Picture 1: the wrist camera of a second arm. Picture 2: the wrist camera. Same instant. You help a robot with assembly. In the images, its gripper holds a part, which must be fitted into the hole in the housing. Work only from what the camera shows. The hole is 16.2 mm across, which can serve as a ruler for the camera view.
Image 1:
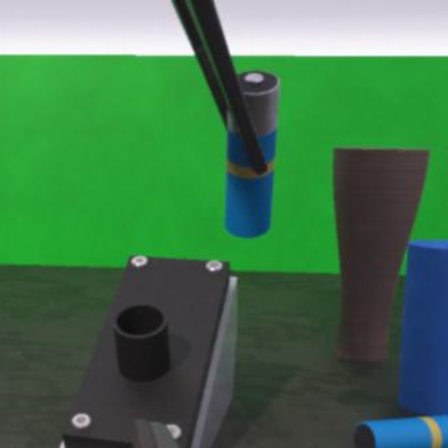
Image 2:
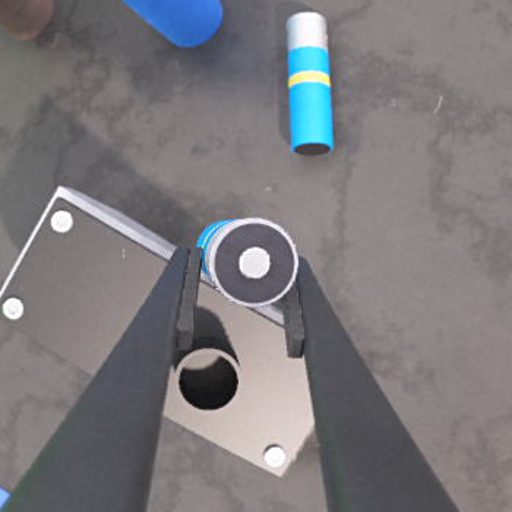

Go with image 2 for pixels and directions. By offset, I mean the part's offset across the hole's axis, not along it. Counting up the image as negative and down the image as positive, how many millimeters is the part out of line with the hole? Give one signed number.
-37.2 mm
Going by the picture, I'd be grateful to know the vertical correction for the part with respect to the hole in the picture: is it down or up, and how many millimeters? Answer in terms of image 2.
Down, 37.2 mm
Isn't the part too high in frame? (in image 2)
Yes
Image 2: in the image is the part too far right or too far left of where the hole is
too far right
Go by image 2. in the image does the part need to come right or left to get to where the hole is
left
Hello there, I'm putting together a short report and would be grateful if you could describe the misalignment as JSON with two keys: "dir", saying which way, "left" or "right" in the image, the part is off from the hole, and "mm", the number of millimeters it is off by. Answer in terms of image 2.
{"dir": "right", "mm": 4.0}
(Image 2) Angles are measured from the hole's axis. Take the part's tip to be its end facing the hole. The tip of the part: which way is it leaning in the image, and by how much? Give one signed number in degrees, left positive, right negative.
3°
